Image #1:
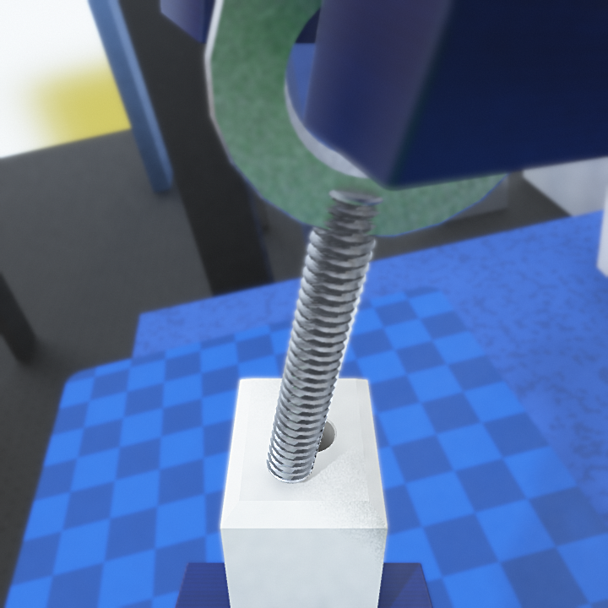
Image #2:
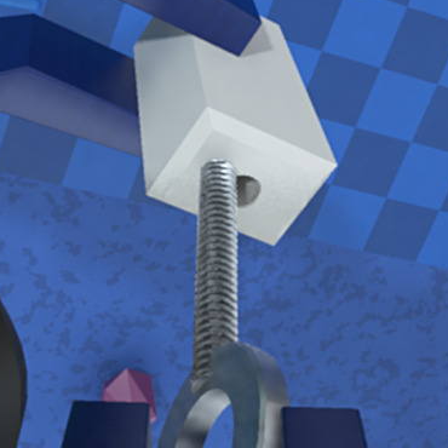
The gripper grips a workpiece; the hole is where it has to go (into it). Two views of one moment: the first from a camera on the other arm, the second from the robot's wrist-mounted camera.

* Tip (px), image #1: [289, 464]
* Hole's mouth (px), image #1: [310, 432]
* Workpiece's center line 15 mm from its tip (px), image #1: [321, 328]
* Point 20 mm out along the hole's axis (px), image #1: [312, 232]
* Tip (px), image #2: [218, 170]
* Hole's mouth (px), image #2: [241, 191]
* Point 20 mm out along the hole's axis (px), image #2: [275, 334]
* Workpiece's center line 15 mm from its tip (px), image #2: [216, 284]
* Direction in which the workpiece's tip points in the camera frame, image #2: [0.03, -0.54, 0.84]
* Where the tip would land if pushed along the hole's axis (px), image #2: [217, 166]
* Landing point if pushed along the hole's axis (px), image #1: [289, 471]

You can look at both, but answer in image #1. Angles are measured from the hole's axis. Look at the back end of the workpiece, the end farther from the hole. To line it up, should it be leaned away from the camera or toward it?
Away

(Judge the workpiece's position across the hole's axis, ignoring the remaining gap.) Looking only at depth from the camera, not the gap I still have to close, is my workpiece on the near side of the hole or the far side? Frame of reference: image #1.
It's on the near side.

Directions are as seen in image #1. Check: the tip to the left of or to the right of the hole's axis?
Left

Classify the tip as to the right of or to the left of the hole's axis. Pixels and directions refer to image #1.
Left

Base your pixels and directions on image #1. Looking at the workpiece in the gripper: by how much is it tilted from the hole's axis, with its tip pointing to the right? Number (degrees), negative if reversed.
-9

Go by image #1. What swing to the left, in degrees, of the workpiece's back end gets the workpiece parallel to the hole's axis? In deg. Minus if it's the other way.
9
